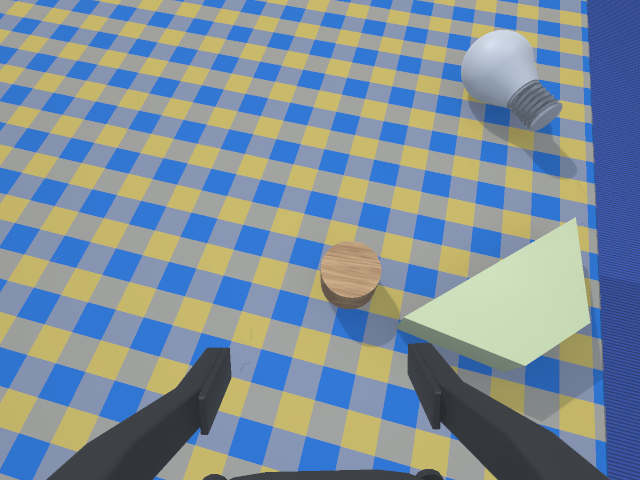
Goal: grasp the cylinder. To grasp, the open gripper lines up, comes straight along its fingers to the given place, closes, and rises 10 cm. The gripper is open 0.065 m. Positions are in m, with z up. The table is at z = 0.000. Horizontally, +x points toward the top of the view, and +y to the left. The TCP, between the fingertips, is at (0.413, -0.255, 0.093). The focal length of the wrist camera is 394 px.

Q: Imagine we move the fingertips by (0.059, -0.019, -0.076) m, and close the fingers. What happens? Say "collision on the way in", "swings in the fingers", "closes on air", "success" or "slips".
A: success

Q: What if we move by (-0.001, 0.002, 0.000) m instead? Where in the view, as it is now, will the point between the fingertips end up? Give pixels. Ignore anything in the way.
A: (314, 363)

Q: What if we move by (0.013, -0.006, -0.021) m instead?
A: (332, 337)

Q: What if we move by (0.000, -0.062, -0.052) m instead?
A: (446, 376)

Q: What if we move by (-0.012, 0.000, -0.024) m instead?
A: (319, 398)
